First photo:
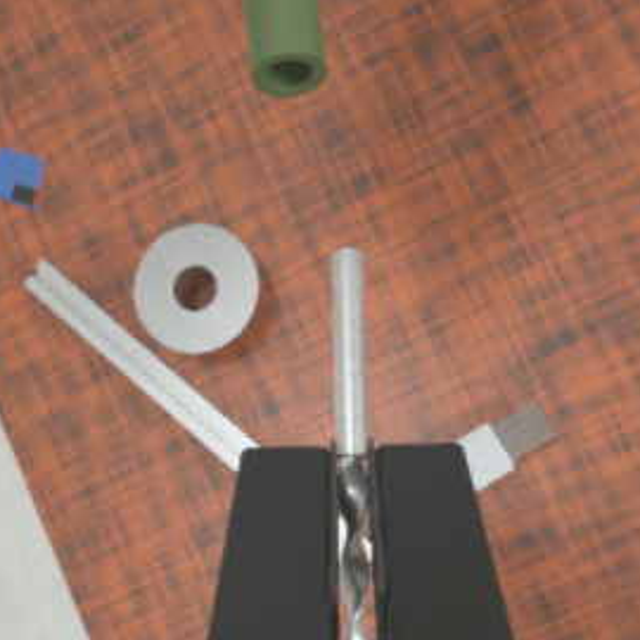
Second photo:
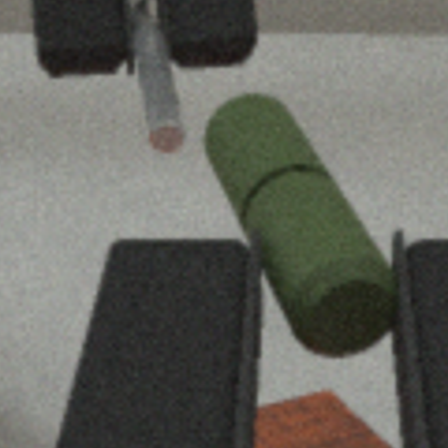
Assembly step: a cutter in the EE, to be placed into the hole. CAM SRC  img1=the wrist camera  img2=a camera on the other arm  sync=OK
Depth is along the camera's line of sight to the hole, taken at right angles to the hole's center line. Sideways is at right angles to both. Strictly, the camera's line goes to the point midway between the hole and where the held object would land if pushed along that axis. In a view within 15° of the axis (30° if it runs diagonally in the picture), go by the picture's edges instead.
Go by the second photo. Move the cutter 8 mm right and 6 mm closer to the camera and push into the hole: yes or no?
No. Tilt the cutter's tail end 6° left, pivoting on its leading end. Then make that move, and slide it straight in.
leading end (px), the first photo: [347, 252]
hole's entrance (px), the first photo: [289, 76]
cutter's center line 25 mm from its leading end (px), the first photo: [351, 429]
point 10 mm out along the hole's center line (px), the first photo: [297, 150]
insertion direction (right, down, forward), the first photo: [-0.11, -0.99, 0.05]
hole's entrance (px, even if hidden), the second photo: [250, 137]
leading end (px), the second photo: [168, 138]
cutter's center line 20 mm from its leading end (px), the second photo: [153, 67]
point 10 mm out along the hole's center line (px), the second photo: [229, 100]
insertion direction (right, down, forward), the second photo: [0.27, 0.51, -0.82]
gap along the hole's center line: 21 mm
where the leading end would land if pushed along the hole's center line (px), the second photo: [202, 218]
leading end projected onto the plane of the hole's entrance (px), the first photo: [331, 107]

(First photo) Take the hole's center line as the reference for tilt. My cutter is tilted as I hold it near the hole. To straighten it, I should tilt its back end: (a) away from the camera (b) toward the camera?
a

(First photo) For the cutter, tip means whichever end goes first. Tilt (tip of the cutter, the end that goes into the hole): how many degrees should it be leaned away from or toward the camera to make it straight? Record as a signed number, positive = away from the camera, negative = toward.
-3°

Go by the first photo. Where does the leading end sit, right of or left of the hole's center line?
right

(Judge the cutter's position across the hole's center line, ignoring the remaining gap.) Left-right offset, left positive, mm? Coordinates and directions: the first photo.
-5 mm
